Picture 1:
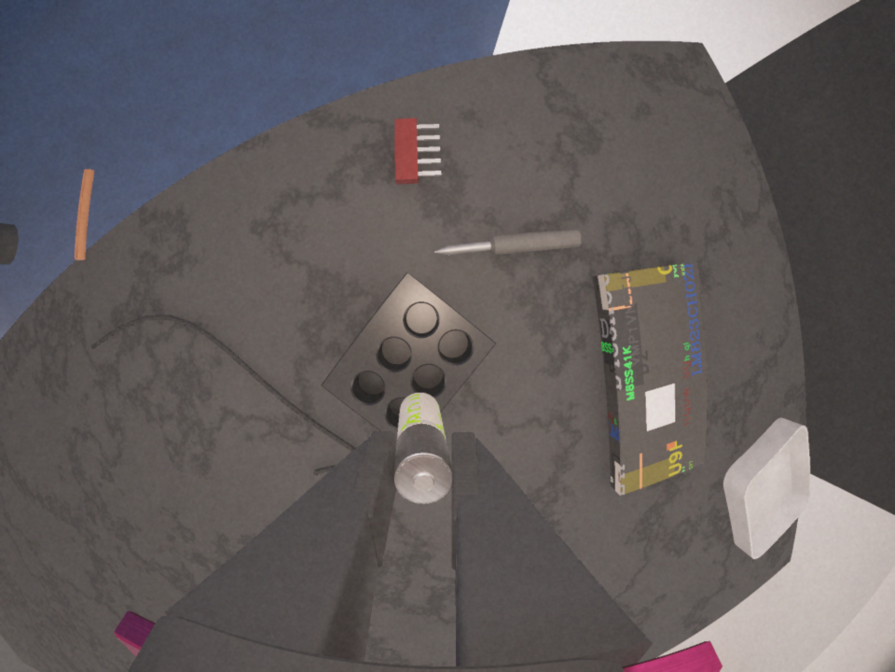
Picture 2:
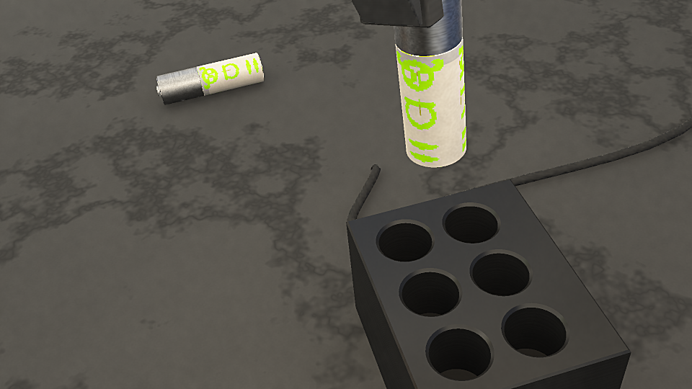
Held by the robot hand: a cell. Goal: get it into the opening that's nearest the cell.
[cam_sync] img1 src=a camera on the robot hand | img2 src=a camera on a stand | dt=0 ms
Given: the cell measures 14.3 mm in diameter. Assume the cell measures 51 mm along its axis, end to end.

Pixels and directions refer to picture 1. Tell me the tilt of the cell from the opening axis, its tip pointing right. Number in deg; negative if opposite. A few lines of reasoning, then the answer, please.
Tip at (419, 411)
50 mm back along its center line: (423, 480)
If it were straight, that would be at (418, 471)
The difference has a component of 5.1 px right
At about 4.23 px/mm, that's 5.1 / 4.23 = 1.2 mm
Its rear end leans asin(1.2 / 50) = 1° that way, so its tip points left
Answer: -1
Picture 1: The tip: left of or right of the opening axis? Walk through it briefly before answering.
Tip at (419, 411), opening at (428, 381)
Gap along the axis ≈ 48.7 mm
Pushed straight in, it lands at (420, 382)
Its miss has a component of 7.9 px left
Scale that way ≈ 2.05 px/mm
Offset = 7.9 / 2.05 = 3.9 mm
Answer: left
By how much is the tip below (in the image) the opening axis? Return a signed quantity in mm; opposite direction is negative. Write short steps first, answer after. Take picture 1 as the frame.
Tip at (419, 411), opening at (428, 381)
Gap along the axis ≈ 48.7 mm
Pushed straight in, it lands at (420, 382)
Its miss has a component of 1.0 px down in the image
Scale that way ≈ 2.0 px/mm
Offset = 1.0 / 2.0 = 0.5 mm
Answer: 0.5
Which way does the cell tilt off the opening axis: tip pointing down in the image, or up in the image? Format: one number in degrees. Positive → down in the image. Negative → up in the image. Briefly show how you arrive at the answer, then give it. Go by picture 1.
Tip at (419, 411)
50 mm back along its center line: (423, 480)
If it were straight, that would be at (418, 471)
The difference has a component of 9.2 px down in the image
At about 3.72 px/mm, that's 9.2 / 3.72 = 2.5 mm
Its rear end leans asin(2.5 / 50) = 3° that way, so its tip points up in the image
Answer: -3
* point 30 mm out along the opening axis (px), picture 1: (429, 396)
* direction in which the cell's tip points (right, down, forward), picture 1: [-0.10, -0.15, 0.98]
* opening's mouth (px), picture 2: (430, 291)
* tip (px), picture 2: (436, 149)
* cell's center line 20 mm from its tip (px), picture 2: (431, 79)
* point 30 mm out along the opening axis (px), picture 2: (430, 215)
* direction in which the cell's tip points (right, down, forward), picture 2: [0.13, 0.73, 0.67]
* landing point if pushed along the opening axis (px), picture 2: (435, 281)
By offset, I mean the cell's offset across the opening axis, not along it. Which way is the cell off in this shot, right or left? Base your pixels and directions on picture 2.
It's off to the right.
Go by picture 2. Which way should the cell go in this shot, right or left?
It should go left.
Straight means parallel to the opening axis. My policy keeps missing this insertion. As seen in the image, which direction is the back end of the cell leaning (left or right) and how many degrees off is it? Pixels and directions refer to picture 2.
Left, 3 degrees
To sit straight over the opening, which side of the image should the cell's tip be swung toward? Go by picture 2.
Left
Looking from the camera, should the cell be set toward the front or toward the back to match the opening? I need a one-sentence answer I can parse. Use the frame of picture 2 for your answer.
It should be set toward the front.
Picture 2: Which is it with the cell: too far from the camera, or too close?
Too far from the camera, 3.6 mm.
